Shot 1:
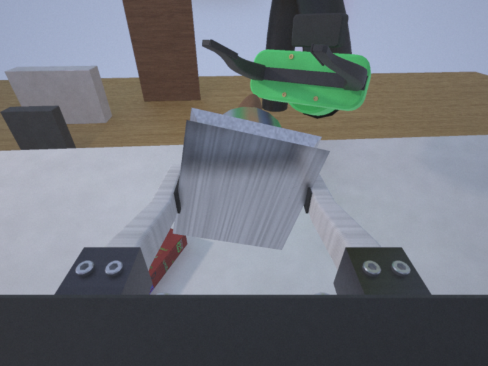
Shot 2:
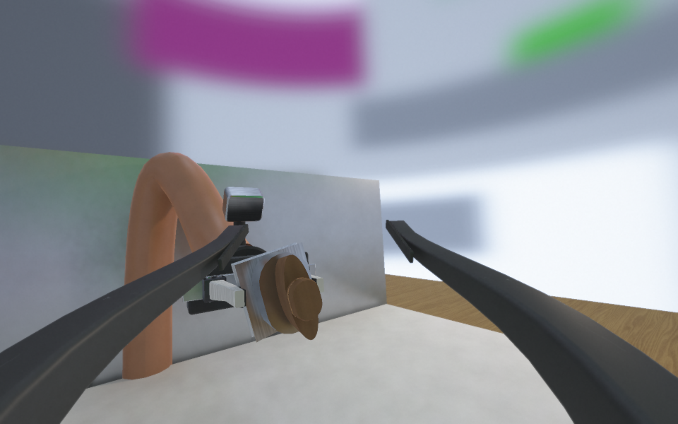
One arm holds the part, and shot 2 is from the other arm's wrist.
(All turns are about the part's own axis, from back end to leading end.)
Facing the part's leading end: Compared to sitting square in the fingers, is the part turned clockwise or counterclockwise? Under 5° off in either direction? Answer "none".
counterclockwise
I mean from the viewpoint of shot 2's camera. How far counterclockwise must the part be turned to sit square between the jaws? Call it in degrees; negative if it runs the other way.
-13.5
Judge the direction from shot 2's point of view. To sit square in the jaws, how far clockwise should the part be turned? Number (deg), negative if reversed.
13.5
